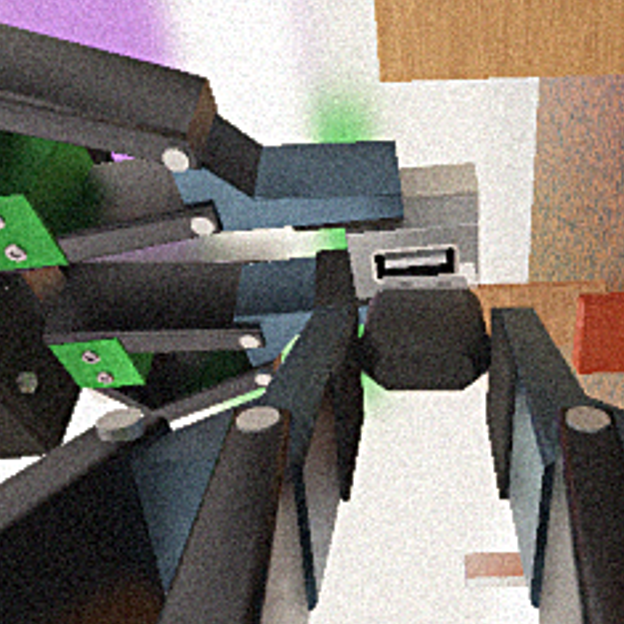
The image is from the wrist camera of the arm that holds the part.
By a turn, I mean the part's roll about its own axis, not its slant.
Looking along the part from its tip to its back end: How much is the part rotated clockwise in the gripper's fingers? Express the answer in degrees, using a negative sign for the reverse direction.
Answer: 0

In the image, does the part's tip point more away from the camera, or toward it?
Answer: away
